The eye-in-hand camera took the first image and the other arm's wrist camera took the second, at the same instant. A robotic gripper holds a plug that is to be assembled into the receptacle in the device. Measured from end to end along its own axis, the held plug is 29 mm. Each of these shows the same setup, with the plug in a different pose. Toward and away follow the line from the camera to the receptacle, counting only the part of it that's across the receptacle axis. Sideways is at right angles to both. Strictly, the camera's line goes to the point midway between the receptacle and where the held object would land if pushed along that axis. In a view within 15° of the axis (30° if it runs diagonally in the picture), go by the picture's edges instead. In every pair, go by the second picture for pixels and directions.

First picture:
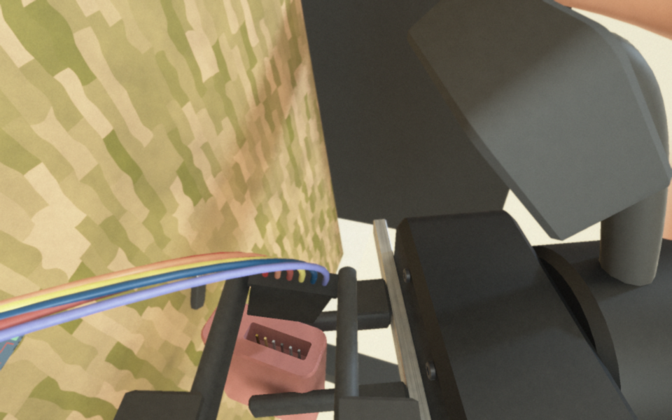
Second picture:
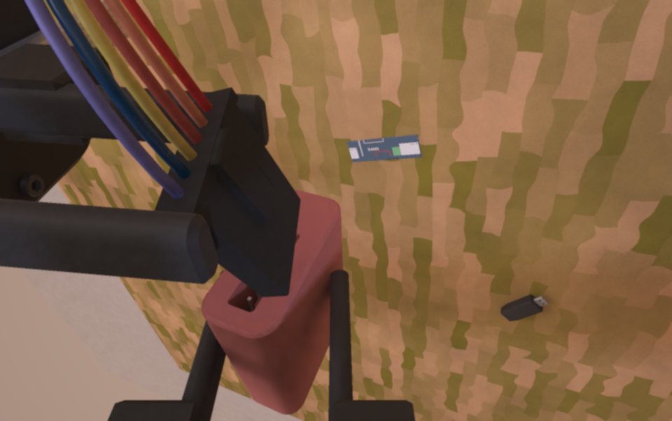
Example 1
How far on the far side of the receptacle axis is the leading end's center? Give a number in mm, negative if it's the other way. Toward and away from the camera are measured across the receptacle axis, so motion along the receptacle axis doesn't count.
-3.2
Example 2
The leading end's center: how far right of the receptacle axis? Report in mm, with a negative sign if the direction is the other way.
4.3
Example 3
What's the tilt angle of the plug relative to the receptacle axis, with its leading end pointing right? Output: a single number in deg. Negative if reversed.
18

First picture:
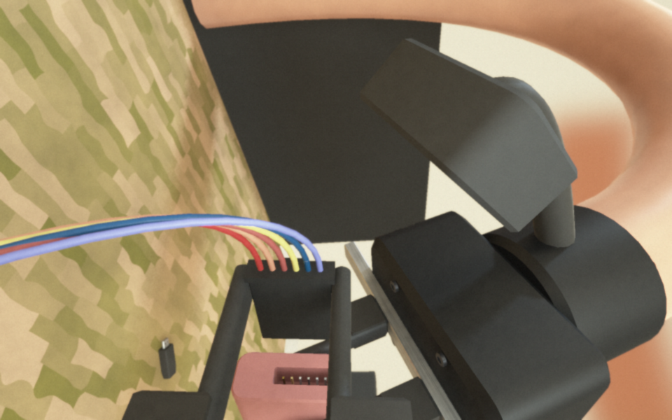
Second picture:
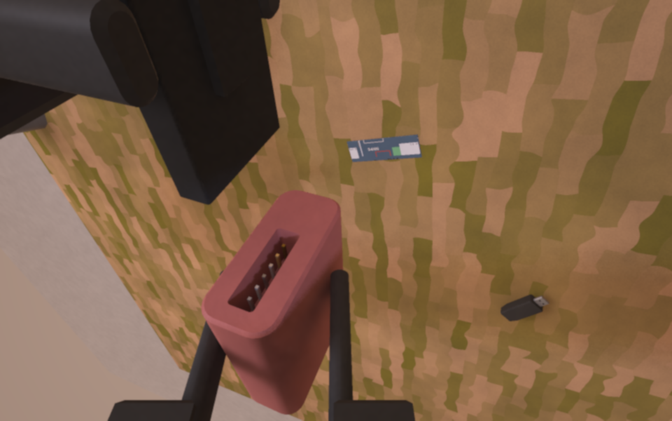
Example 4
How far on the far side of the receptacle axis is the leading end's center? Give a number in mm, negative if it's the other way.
0.0
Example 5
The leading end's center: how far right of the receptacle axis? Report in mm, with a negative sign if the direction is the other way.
0.0
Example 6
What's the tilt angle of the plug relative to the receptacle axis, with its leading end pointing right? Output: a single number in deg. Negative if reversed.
0

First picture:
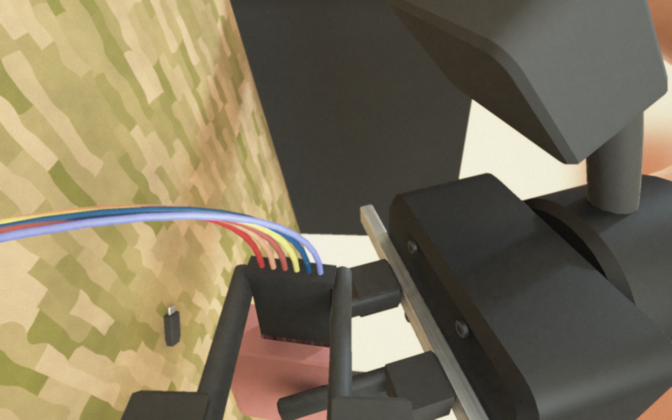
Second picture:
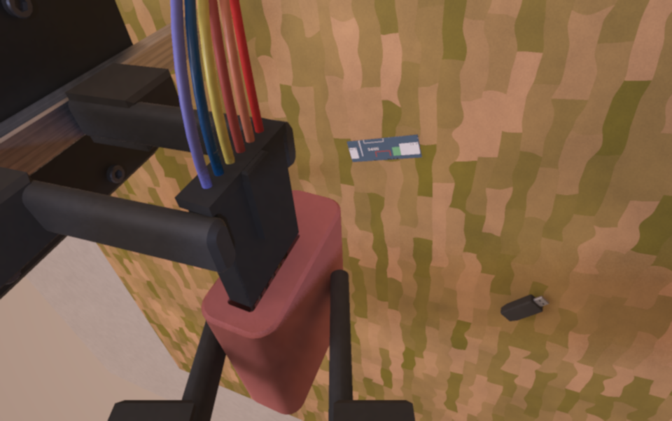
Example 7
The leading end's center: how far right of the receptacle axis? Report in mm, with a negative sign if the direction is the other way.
0.3
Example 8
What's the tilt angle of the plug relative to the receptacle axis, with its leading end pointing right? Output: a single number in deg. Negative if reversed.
0

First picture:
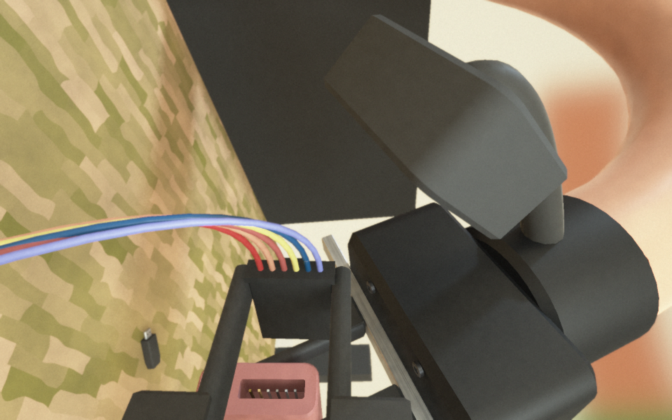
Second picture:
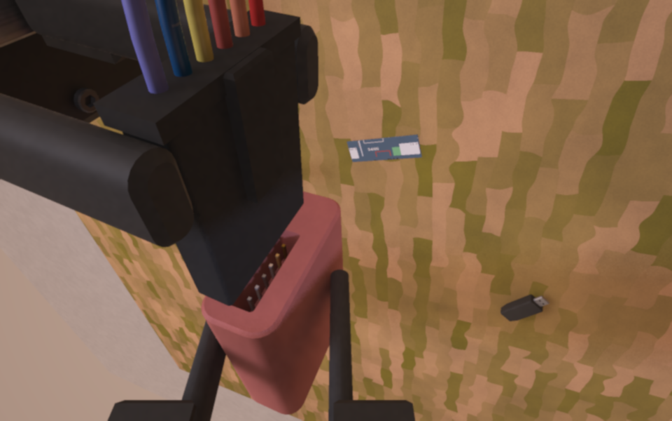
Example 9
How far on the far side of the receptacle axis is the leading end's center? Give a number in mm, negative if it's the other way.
-12.9
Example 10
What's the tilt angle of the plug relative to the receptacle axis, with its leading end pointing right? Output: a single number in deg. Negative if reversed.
-3
